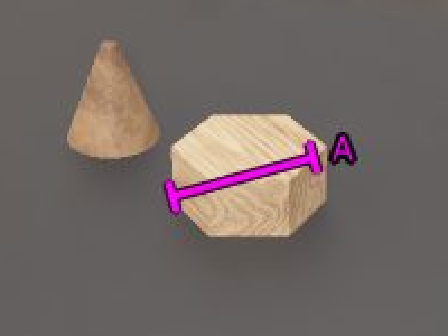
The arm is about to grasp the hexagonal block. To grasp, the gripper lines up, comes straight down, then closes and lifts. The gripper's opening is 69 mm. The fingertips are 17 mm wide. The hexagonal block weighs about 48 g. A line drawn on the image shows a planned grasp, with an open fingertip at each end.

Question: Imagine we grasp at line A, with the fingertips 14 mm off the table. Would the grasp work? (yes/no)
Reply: yes
